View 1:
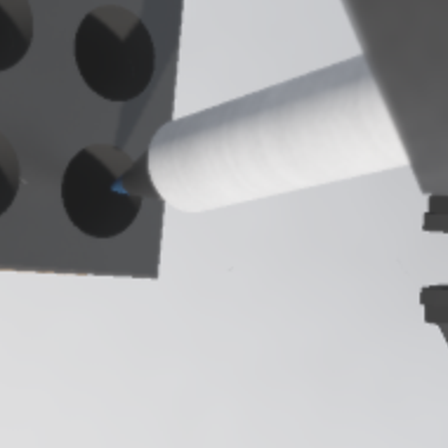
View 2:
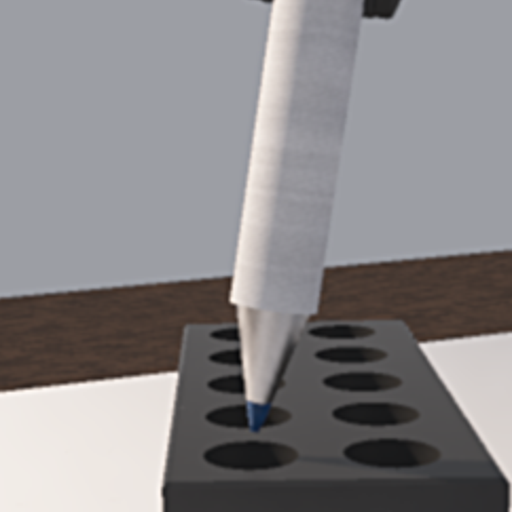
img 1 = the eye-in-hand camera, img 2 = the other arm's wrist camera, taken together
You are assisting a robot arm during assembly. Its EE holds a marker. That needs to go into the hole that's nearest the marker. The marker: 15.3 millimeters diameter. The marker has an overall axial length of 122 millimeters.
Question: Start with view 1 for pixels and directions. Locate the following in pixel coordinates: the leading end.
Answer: (115, 186)
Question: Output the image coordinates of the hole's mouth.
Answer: (103, 191)
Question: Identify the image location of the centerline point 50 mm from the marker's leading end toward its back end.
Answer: (298, 134)
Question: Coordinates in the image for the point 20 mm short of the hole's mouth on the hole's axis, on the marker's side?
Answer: (172, 194)
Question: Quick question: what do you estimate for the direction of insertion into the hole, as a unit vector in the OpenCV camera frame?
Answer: [-0.76, -0.09, 0.64]
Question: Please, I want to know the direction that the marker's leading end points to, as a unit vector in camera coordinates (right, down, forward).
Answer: [-0.71, 0.08, 0.70]
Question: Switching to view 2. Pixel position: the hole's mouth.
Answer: (250, 455)
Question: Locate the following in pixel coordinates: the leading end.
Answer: (255, 431)
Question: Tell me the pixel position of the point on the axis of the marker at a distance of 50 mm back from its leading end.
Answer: (296, 153)
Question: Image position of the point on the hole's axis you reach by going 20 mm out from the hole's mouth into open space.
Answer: (248, 346)
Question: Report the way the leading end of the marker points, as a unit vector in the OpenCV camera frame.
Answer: [-0.13, 0.98, 0.12]
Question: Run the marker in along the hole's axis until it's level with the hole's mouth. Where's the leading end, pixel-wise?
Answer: (255, 454)
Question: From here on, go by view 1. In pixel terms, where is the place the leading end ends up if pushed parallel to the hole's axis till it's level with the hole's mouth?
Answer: (101, 186)
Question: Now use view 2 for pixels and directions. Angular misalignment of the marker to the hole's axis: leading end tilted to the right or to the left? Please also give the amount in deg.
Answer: Left, 9°
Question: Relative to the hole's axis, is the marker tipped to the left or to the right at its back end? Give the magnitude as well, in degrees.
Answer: Right, 9°
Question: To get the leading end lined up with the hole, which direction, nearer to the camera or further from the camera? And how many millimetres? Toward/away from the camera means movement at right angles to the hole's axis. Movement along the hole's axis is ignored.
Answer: Nearer, 0.5 mm
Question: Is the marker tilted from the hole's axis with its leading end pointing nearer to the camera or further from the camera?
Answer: Nearer
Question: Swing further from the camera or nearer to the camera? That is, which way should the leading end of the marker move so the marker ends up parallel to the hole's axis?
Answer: Further
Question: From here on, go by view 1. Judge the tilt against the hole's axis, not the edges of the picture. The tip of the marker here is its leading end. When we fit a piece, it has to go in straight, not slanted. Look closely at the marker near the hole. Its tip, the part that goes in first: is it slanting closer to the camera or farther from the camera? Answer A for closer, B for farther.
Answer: B
